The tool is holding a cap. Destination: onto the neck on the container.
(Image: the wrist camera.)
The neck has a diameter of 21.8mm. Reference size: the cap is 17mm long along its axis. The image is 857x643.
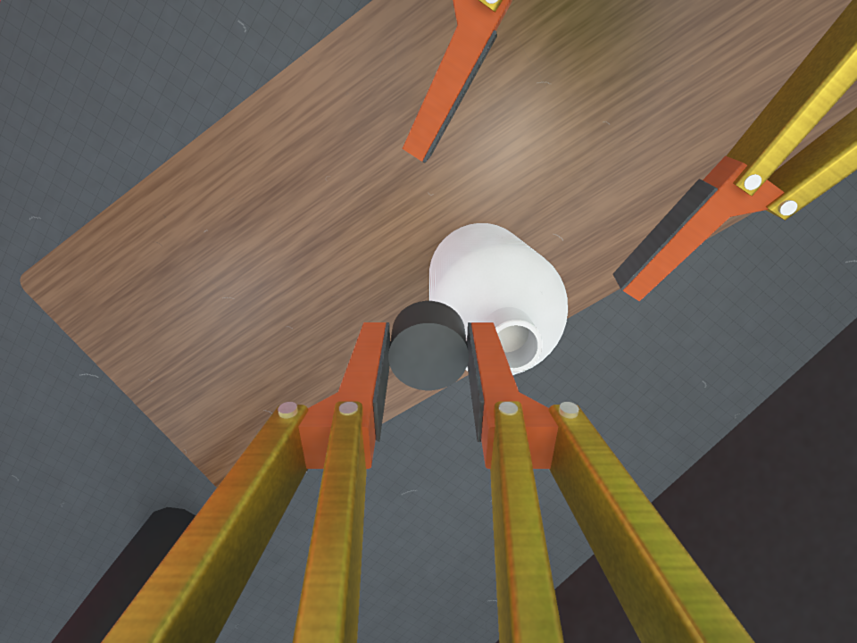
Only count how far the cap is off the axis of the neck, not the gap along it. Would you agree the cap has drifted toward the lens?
Yes
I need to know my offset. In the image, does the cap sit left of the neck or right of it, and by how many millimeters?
Left of it, 30.3 mm
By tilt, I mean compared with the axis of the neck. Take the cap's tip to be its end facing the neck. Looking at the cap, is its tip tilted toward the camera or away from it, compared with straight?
toward
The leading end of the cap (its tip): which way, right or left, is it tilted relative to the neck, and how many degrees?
Right, 3°
